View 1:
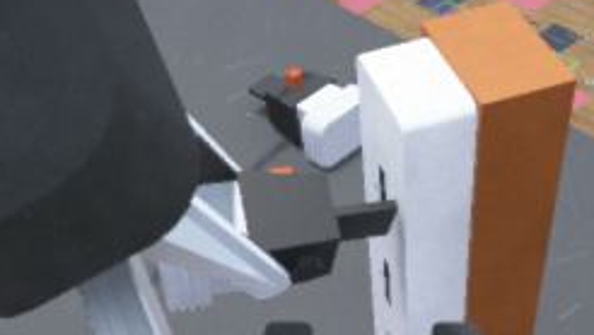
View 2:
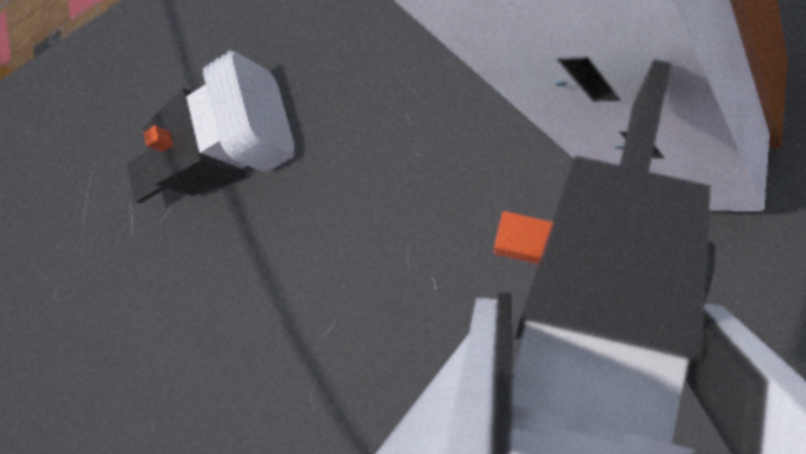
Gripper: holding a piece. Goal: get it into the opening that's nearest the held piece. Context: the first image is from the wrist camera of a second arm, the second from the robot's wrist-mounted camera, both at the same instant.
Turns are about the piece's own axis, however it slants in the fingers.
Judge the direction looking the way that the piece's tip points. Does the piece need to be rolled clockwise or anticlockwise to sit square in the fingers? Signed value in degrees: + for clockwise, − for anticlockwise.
-0.7
